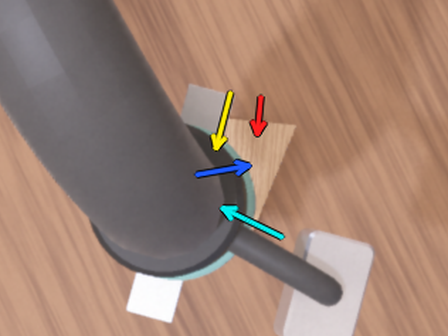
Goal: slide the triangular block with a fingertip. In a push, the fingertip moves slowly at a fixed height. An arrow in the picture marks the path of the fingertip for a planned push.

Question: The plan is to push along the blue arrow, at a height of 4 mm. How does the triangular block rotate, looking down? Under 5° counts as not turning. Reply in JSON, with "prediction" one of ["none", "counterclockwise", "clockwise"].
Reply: {"prediction": "none"}

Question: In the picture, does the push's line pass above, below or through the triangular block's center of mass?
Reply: Through it

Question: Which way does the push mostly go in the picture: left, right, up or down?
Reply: right
